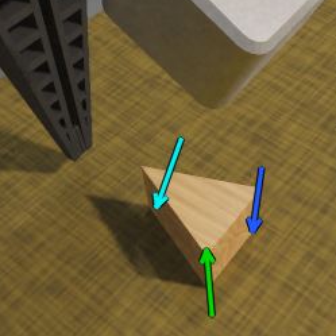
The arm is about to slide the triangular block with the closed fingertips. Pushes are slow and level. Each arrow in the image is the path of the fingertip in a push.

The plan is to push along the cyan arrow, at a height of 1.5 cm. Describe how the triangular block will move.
It slides, and turns counterclockwise by about 35° (seen from above).
